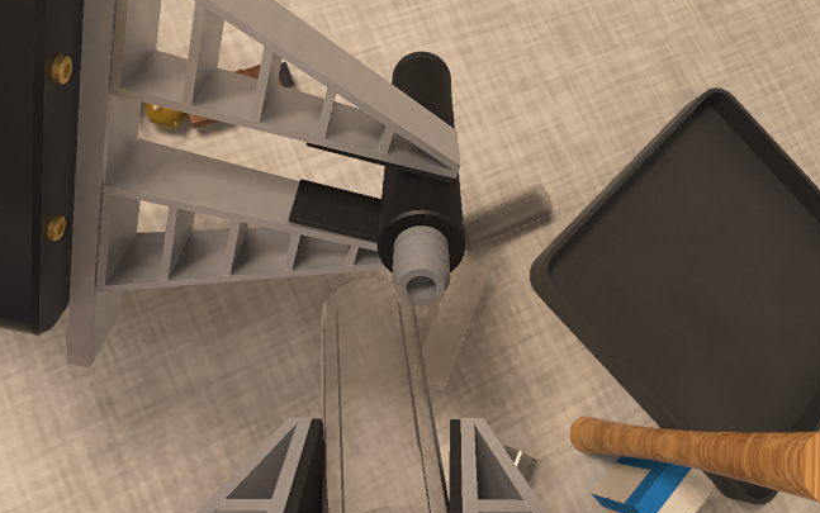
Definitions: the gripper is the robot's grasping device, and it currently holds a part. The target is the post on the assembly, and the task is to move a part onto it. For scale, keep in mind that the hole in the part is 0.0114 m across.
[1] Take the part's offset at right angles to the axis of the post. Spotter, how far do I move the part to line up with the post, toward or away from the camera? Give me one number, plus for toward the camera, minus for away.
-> +1.1 mm

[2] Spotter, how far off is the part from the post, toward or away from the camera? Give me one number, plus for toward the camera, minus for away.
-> -1.1 mm

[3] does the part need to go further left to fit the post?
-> no

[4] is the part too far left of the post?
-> yes

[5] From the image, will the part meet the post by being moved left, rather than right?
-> No

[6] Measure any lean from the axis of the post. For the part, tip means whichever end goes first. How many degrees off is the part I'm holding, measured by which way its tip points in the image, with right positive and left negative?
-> -7°

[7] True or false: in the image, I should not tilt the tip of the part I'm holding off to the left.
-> True

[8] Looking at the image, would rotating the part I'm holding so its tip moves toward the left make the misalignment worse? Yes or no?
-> Yes
